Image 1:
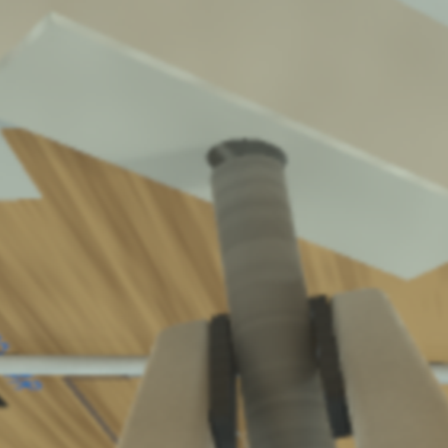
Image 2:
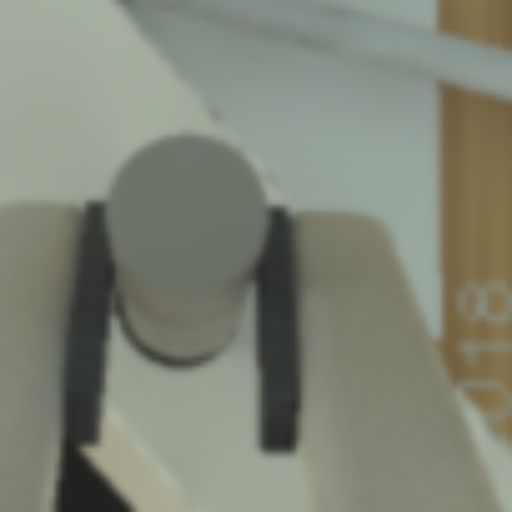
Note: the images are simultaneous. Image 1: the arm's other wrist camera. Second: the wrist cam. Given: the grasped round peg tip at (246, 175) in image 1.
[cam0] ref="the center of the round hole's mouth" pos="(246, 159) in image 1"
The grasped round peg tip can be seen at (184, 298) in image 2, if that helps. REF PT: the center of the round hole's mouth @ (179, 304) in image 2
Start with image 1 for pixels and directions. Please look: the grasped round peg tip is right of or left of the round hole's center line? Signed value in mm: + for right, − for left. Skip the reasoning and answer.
0.1
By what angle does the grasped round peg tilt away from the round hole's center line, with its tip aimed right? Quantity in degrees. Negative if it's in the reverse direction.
-10
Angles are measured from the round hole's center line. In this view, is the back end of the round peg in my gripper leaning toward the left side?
No
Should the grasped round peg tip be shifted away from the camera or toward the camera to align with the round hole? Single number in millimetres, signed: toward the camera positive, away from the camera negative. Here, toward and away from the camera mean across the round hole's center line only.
0.2
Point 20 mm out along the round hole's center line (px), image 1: (241, 310)
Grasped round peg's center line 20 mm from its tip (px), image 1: (272, 326)
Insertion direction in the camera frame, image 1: [0.06, -0.79, 0.61]
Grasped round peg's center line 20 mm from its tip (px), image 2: (185, 259)
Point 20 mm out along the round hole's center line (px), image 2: (232, 272)
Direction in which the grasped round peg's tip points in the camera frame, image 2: [0.00, 0.14, 0.99]
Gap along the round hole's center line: 2.1 mm
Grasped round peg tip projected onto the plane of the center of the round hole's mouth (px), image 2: (179, 301)
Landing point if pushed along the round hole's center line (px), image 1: (247, 160)
